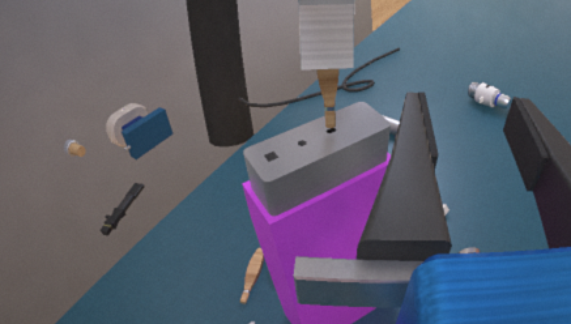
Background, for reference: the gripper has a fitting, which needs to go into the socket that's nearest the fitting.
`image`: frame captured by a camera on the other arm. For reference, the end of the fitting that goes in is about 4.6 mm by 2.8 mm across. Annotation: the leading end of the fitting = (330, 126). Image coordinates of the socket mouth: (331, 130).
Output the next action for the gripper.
Swing the fitting's back end 2° right and 10° toward the camera, pivoting on its tip. Roll it 29° counterclockwise, as seen from its back end. Then push it straight in.
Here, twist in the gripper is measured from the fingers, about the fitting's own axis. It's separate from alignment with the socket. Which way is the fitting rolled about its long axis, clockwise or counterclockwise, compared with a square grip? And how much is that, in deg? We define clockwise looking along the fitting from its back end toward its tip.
Can't tell exactly from this view: probably between 26° clockwise and 19° counterclockwise. I'd look again from closer, or from another side.
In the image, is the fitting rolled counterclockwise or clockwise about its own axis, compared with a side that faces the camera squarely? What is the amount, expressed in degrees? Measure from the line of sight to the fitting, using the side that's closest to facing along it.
Can't tell exactly from this view: somewhere between 3° clockwise and 42° counterclockwise. A closer look or another angle would help.
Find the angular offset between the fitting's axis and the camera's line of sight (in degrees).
61
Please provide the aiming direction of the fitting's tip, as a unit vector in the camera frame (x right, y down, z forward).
[0.02, 0.89, 0.45]
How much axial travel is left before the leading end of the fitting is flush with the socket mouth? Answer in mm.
2.4 mm
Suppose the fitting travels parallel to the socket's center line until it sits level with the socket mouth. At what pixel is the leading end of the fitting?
(330, 130)
